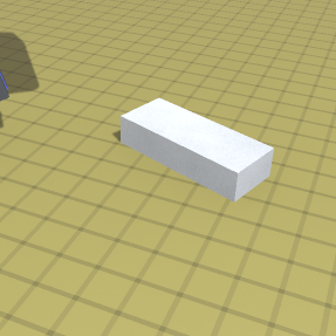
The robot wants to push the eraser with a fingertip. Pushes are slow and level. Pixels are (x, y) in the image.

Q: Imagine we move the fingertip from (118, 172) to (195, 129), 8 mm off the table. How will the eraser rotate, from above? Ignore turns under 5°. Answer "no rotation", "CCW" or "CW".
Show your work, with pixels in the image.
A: In the image, it goes mostly right.
The center of mass is at (193, 145).
The push's line passes above the center of mass.
Pushing right, above the center of mass, turns it clockwise.
Answer: CW
